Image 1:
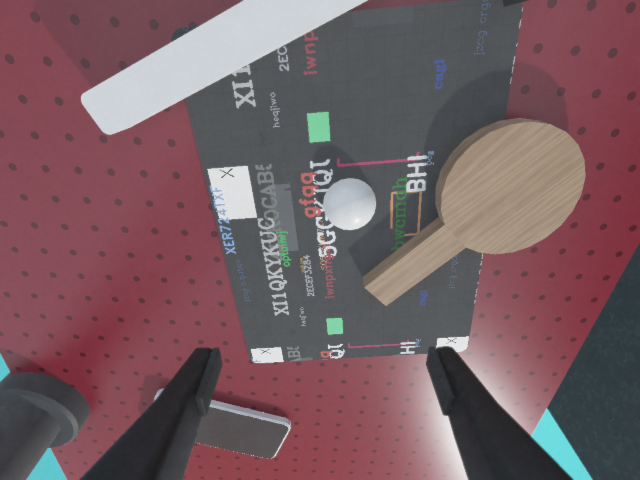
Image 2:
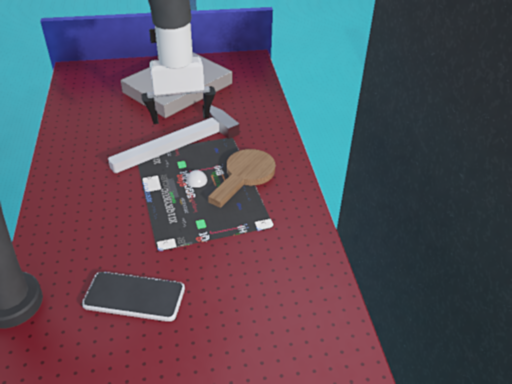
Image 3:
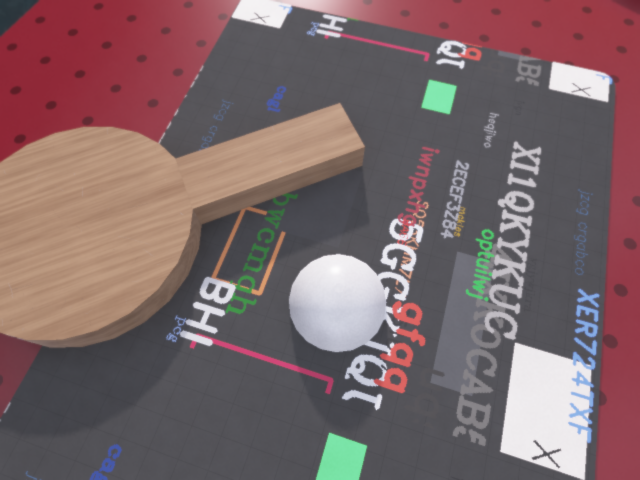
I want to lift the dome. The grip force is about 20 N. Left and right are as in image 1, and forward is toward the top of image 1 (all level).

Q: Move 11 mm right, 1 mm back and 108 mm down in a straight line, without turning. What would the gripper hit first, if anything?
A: Nothing
